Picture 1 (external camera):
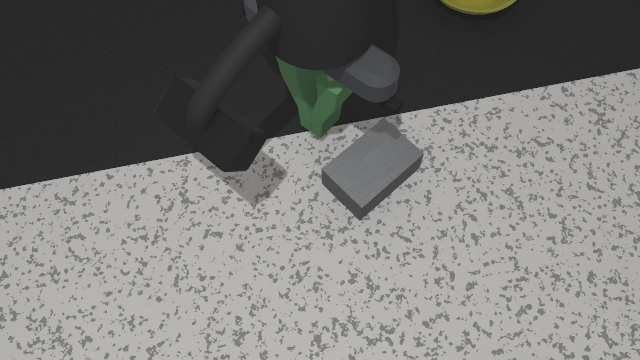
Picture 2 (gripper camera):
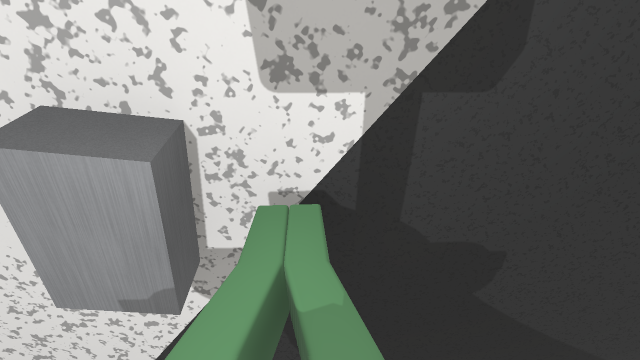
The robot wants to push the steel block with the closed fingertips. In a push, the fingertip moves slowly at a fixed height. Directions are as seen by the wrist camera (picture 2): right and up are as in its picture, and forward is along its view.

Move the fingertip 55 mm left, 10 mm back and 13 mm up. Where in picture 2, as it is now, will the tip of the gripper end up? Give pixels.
(107, 194)

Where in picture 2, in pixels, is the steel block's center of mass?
(116, 219)

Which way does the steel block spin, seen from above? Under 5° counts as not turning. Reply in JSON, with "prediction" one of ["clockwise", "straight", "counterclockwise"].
{"prediction": "counterclockwise"}
